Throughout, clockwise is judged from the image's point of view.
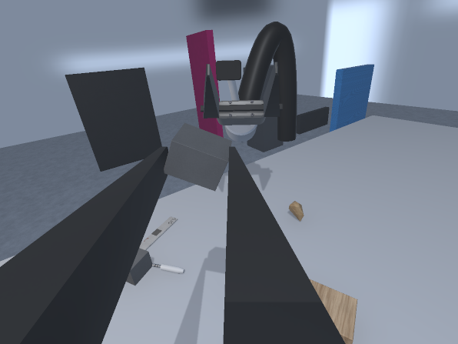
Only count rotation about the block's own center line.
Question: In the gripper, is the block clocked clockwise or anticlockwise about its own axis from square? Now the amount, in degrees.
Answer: Clockwise, 21 degrees
